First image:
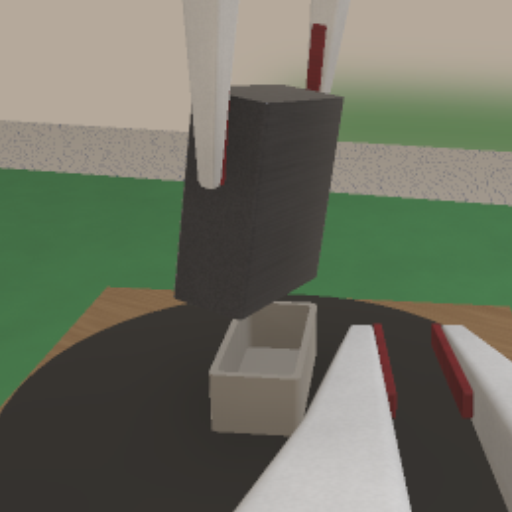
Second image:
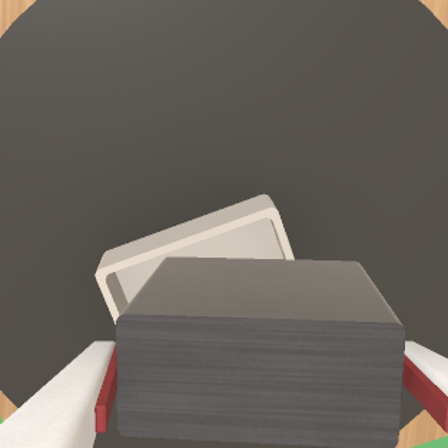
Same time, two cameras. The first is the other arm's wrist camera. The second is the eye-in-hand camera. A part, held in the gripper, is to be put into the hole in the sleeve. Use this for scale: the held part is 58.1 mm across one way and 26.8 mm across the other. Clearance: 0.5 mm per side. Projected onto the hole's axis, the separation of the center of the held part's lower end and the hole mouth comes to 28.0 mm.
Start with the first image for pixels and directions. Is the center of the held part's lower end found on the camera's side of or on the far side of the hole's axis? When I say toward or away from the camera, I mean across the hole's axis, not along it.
camera's side

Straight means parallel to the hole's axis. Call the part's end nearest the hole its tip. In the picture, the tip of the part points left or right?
left

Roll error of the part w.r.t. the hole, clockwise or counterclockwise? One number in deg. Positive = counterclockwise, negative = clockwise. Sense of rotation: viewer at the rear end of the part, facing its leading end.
-20

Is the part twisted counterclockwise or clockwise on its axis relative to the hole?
clockwise

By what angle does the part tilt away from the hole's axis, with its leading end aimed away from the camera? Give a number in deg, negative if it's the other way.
-3

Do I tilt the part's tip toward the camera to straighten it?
No.

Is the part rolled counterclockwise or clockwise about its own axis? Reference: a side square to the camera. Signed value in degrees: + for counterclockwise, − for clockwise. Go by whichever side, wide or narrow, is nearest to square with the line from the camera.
-28

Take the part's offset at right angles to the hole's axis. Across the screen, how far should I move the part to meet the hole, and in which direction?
6.1 mm to the right

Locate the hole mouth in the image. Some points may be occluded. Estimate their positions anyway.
(267, 335)

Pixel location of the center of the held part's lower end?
(250, 286)

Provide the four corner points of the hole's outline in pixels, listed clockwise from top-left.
(246, 302), (310, 305), (293, 375), (216, 371)

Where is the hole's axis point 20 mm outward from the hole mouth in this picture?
(267, 288)

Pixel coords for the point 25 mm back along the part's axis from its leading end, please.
(258, 219)

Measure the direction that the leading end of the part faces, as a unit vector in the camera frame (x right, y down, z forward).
[-0.15, 0.94, 0.30]

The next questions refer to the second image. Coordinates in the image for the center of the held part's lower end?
(259, 303)

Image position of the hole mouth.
(200, 283)

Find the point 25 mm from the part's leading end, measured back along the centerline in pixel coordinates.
(258, 325)

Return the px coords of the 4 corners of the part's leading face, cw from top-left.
(162, 256), (361, 261), (357, 350), (162, 342)

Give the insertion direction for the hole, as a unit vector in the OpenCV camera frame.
[0.00, -0.29, 0.96]

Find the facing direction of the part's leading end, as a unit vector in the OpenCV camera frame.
[0.11, -0.19, 0.97]

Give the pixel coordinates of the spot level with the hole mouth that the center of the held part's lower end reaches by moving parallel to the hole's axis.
(251, 275)

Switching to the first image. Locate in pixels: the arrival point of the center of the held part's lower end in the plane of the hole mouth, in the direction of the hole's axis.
(252, 355)

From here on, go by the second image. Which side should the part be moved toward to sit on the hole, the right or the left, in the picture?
left

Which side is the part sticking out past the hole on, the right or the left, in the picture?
right

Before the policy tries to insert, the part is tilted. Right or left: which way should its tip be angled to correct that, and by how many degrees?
Left, 5 degrees

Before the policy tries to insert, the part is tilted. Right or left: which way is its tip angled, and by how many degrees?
Right, 5 degrees
